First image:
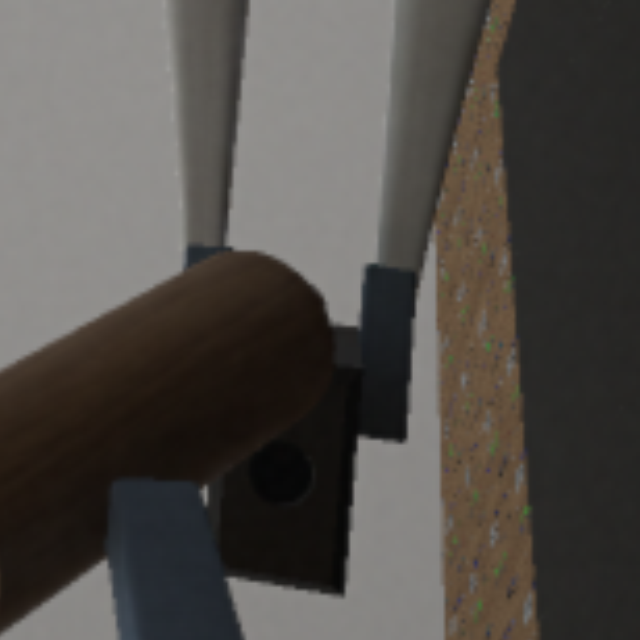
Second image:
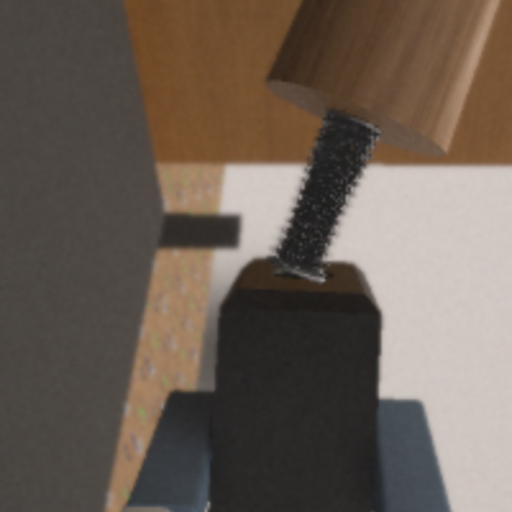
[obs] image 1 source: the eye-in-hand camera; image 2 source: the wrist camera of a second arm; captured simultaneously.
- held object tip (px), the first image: (301, 306)
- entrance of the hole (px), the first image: (281, 473)
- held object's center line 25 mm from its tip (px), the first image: (234, 348)
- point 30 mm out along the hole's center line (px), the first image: (273, 548)
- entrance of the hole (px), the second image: (302, 273)
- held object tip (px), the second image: (294, 271)
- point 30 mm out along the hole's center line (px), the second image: (312, 79)
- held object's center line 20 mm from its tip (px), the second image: (354, 118)
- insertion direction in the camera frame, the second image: [-0.05, 1.00, -0.02]
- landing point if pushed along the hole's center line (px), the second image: (292, 308)
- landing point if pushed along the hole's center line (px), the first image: (302, 300)

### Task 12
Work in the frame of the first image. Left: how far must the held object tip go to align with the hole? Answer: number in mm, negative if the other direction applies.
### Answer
3.2

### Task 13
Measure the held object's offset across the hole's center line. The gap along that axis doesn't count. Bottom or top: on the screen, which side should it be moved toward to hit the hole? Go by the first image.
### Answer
bottom

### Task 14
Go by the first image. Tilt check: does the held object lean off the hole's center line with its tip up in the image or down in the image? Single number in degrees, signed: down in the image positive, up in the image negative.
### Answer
-3

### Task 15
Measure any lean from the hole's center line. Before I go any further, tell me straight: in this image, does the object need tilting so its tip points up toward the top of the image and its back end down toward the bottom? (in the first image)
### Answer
No

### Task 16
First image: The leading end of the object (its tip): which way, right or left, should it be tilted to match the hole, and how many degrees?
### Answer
Left, 19°

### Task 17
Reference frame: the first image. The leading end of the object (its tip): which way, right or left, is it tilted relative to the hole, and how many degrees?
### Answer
Right, 19°
